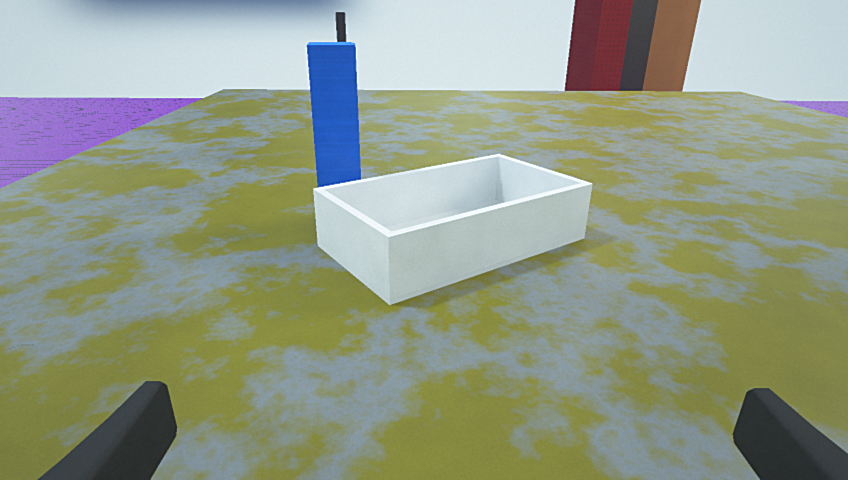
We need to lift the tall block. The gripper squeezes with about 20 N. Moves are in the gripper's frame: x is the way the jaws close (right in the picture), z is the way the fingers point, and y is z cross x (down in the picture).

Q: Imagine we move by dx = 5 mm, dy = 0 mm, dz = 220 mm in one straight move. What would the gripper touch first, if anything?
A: The tray
